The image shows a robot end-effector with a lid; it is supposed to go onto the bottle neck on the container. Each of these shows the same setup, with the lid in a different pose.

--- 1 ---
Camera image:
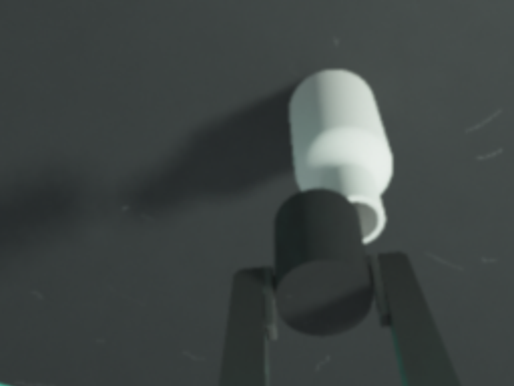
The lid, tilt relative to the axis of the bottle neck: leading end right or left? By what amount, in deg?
1° right

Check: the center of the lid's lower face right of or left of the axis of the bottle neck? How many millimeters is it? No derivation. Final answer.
9.3 mm left
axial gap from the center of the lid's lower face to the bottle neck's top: 12.7 mm

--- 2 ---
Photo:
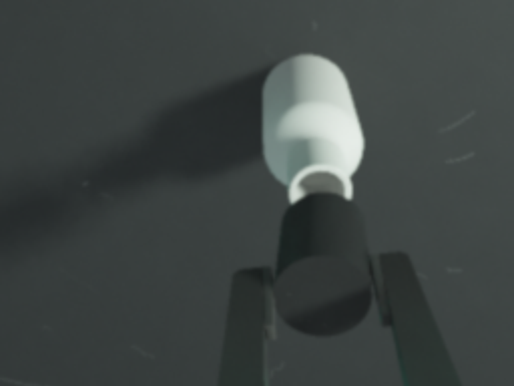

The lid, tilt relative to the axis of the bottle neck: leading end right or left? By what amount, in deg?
5° right

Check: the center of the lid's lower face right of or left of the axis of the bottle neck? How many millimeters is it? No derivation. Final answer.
0.5 mm left
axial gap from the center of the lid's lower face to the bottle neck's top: 13.9 mm

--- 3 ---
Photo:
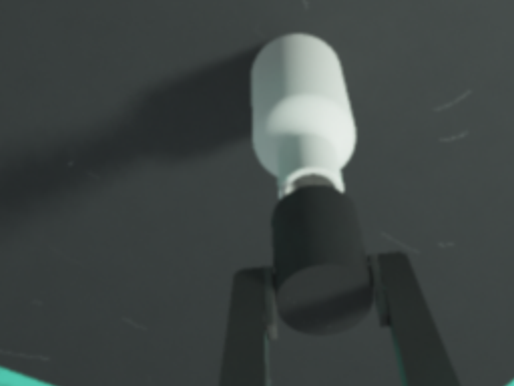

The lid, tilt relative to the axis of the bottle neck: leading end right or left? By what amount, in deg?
0°

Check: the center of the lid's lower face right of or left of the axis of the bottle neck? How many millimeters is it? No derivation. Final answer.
0.0 mm
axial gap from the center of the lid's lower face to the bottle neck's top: 9.9 mm

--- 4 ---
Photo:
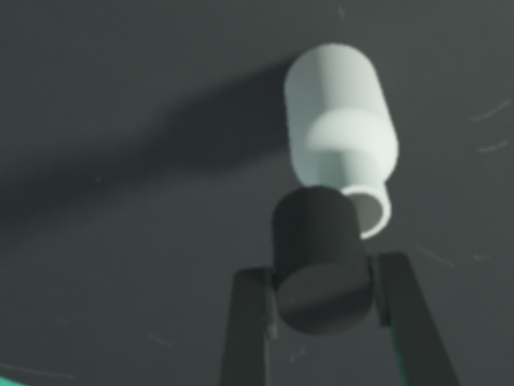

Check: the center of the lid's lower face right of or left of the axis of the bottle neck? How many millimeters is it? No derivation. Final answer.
10.3 mm left
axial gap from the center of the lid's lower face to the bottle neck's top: 0.3 mm

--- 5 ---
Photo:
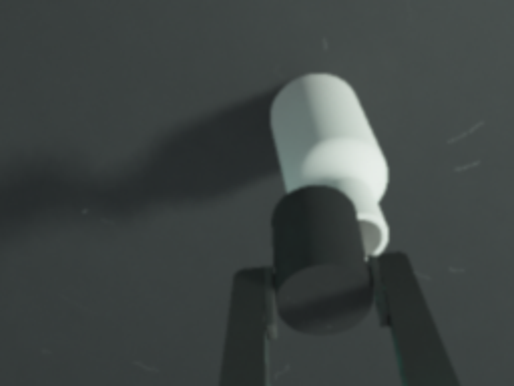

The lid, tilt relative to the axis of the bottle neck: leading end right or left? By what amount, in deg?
5° right

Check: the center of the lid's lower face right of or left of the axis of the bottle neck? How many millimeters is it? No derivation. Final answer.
8.5 mm left
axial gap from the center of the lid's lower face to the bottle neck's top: 1.0 mm
